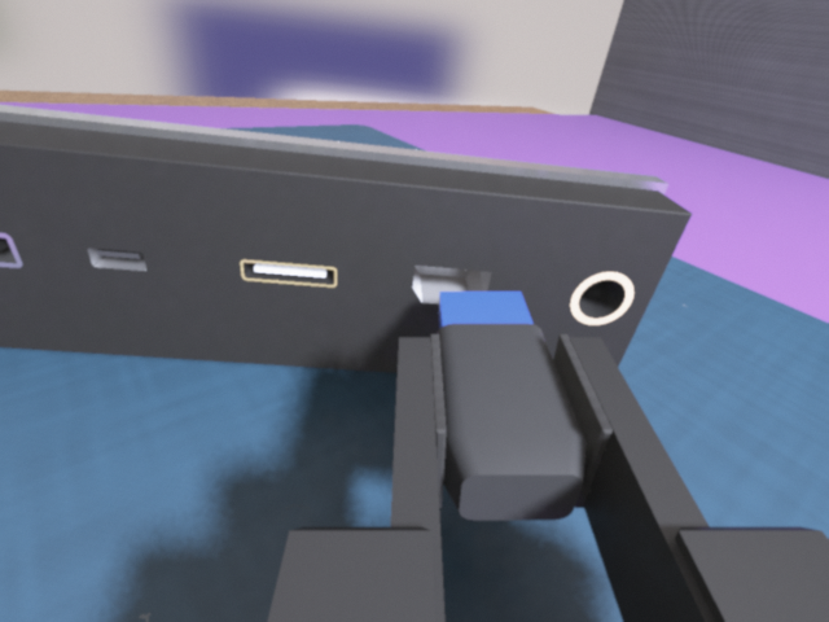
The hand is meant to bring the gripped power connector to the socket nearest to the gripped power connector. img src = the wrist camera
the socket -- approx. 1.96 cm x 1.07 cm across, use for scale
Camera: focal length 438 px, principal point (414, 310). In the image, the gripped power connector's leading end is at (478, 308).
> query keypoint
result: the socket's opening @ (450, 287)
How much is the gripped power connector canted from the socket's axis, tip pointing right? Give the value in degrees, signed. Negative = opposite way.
2
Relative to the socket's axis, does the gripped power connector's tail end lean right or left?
Left
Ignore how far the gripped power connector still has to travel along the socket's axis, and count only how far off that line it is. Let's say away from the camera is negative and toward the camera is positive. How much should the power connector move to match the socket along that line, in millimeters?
+2.5 mm
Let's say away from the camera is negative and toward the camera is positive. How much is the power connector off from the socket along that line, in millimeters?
-2.5 mm
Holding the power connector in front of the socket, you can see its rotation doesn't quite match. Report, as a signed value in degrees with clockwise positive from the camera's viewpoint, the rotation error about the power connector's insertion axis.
-6 degrees
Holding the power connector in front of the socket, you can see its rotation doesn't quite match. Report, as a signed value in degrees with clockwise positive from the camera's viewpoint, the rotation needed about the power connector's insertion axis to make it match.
+6 degrees
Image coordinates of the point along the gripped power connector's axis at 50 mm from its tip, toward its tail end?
(518, 495)
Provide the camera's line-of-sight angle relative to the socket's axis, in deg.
31°
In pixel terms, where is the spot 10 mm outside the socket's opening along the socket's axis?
(454, 308)
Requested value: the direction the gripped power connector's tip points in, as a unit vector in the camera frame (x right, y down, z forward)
[0.00, -0.56, 0.83]
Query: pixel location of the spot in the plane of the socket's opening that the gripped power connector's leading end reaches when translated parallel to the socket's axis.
(473, 290)
